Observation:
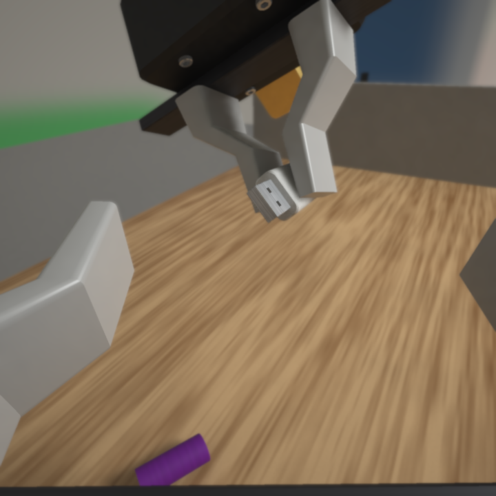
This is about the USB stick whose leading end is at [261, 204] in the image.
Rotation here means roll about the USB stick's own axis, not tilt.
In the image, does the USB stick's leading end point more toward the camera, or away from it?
toward
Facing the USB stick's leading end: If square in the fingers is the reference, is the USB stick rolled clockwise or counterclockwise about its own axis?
counterclockwise
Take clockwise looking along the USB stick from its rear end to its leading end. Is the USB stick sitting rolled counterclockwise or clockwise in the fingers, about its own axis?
clockwise
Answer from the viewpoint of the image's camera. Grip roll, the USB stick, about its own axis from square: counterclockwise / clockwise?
counterclockwise
